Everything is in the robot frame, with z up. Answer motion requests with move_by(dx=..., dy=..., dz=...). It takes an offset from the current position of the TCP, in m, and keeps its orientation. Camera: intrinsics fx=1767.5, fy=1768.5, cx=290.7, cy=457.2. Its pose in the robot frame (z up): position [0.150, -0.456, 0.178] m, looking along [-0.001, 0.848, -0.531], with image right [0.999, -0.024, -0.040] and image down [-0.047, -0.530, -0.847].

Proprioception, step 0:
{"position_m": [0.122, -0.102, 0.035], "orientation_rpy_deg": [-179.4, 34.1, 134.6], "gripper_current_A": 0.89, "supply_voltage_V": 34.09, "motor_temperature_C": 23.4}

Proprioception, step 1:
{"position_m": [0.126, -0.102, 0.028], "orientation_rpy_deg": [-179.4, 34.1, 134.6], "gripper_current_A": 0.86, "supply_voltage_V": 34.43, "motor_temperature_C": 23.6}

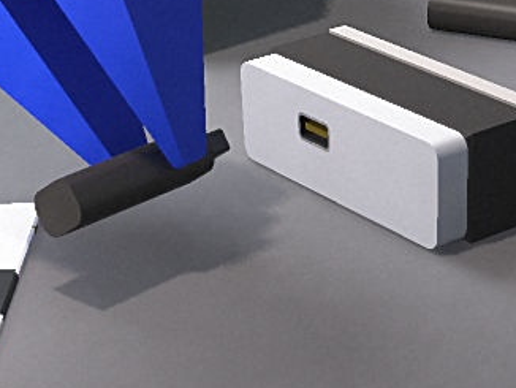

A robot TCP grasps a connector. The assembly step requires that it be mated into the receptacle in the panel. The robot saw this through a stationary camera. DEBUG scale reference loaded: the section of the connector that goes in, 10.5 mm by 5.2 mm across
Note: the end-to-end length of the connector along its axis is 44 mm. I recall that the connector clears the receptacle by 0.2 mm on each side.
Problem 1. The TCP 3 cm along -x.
move_by(dx=-0.030, dy=0.000, dz=0.000)
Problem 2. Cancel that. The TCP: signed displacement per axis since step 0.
[0.004, 0.000, -0.007]
